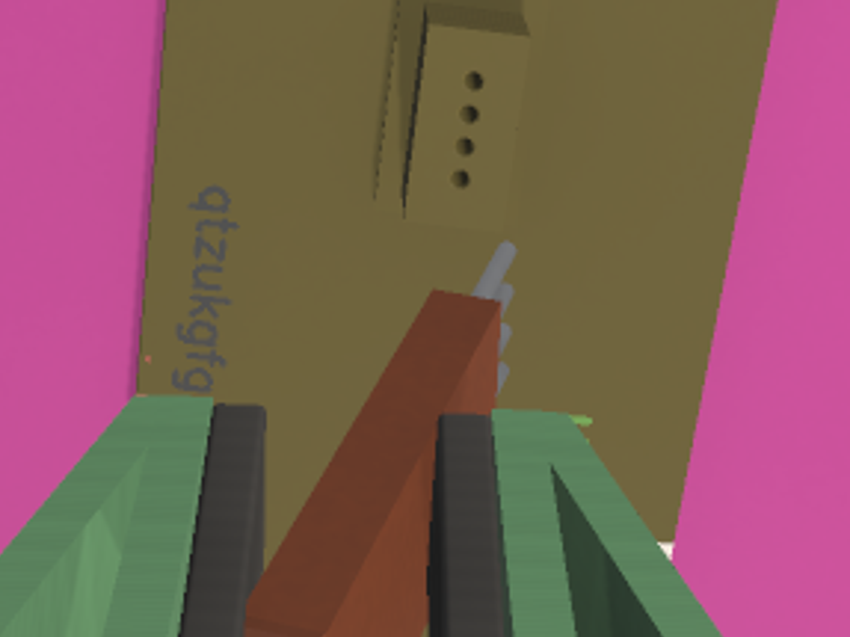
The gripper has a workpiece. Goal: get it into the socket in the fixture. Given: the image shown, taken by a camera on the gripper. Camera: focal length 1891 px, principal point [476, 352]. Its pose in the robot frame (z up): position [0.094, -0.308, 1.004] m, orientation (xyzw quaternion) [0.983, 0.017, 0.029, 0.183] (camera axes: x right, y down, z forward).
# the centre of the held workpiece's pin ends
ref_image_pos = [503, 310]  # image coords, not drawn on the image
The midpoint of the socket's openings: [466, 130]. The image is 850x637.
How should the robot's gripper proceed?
Swing the workpiece's rear end 18° right and 10° up in the image, pivoting on its leading end. Roll it 4° clockwise, as seen from its rear end. Move the workpiece 0.9 mm down in the image. Then slide it straight in.
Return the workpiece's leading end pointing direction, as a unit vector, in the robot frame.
[0.31, 0.19, -0.93]
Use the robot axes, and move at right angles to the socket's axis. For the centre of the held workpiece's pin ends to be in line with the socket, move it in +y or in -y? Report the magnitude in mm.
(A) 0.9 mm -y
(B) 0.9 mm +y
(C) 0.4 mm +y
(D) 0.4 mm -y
A
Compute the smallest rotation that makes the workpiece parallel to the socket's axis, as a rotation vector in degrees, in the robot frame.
[-11, 18, 0]
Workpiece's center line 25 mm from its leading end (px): [356, 592]
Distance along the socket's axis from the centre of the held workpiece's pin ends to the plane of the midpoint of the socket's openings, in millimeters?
Can't tell exactly from nearly end-on: about 35 to 51 mm. A side view would help.
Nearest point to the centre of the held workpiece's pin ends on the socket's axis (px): [501, 325]
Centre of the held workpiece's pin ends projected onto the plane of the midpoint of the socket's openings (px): [467, 119]
